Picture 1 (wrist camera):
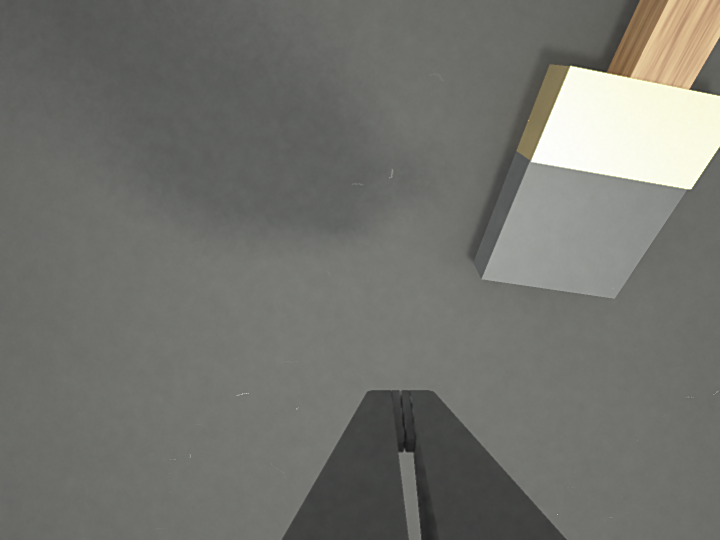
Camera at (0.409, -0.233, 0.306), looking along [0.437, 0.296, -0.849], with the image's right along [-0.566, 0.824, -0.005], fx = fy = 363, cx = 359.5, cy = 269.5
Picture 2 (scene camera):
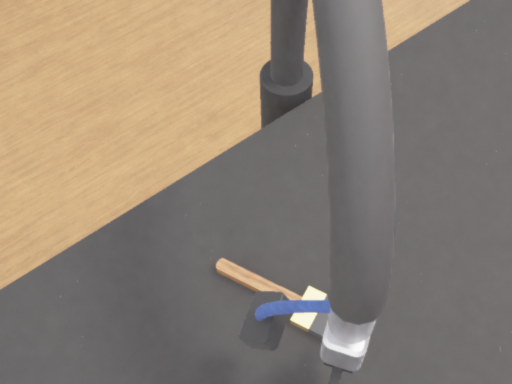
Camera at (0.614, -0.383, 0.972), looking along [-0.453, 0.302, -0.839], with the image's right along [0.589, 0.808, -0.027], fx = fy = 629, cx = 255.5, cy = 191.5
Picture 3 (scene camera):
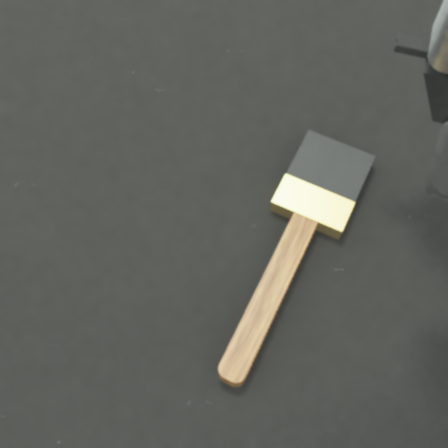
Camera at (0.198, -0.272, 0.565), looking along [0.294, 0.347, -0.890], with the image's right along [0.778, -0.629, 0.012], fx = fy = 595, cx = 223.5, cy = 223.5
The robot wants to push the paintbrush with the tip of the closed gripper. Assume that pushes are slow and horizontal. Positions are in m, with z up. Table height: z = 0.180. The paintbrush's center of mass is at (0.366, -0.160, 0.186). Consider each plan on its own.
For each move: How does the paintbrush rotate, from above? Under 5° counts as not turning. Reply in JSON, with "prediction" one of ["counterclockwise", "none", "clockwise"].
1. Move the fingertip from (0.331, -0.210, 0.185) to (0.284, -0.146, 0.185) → {"prediction": "clockwise"}
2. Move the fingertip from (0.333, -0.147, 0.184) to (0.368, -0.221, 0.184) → {"prediction": "counterclockwise"}
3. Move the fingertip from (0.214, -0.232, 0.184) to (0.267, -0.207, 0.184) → {"prediction": "none"}
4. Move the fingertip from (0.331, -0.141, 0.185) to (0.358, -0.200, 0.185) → {"prediction": "counterclockwise"}
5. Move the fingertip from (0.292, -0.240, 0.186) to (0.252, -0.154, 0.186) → {"prediction": "clockwise"}
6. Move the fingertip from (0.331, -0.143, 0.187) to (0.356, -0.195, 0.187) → {"prediction": "counterclockwise"}
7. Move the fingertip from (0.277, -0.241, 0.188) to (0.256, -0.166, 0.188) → {"prediction": "clockwise"}
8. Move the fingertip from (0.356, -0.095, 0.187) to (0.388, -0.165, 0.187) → {"prediction": "clockwise"}
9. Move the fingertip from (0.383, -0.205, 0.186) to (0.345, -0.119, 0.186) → {"prediction": "clockwise"}
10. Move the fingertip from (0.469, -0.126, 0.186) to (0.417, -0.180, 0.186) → {"prediction": "clockwise"}
